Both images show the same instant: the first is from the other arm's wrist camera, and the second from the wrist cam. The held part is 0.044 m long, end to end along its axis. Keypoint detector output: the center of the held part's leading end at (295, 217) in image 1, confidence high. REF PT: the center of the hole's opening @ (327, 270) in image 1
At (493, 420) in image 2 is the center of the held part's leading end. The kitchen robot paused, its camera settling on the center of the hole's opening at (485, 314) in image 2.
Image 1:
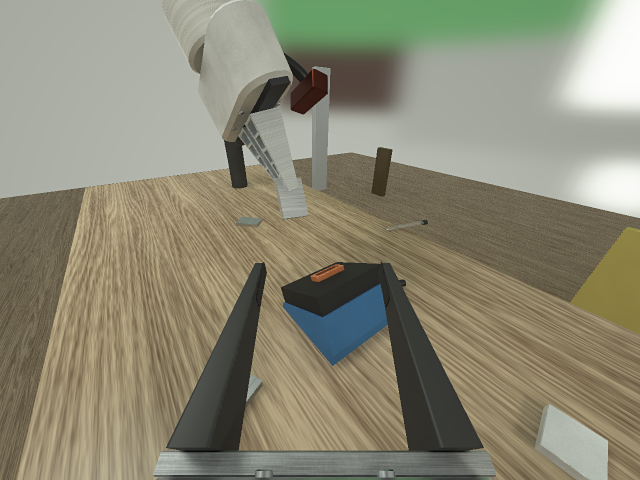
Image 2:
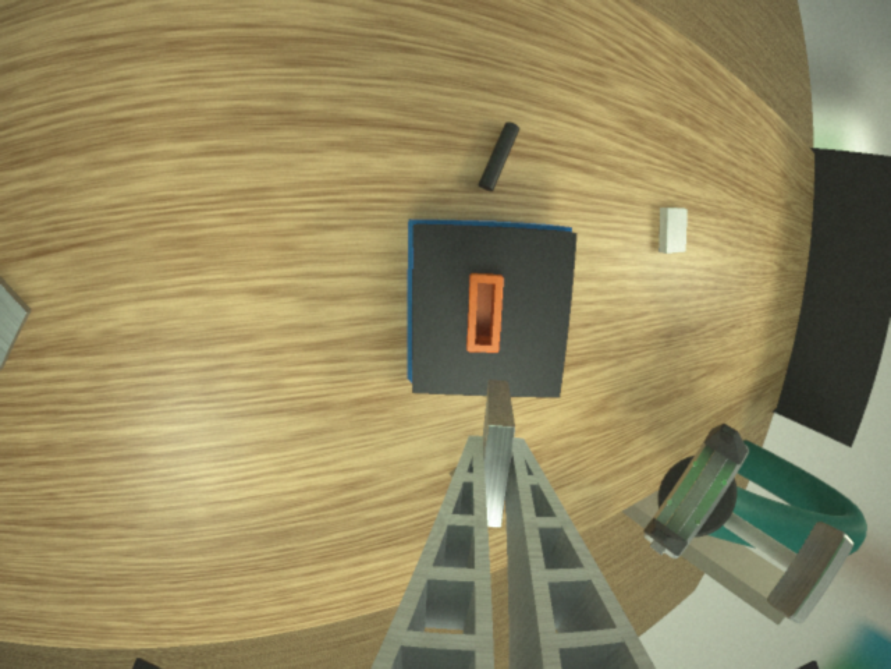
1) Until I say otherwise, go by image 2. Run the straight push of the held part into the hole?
No. Tilt the held part's tail end 2 deg right and 9 deg away from the camera, pivoting on its leading end. Move the held part 4.1 mm right and 20.8 mm towards the camera. Then guide it straight in.
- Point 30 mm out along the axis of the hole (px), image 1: (320, 246)
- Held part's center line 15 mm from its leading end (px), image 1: (292, 204)
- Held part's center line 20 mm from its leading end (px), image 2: (494, 442)
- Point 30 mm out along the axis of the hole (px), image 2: (488, 331)
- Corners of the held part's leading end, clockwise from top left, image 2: (488, 379), (507, 380), (498, 458), (480, 457)
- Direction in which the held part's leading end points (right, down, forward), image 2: [0.10, -0.15, 0.98]
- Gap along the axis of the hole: 69.8 mm
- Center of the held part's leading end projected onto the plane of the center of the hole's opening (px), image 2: (484, 355)
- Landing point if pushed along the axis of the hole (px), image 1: (312, 277)
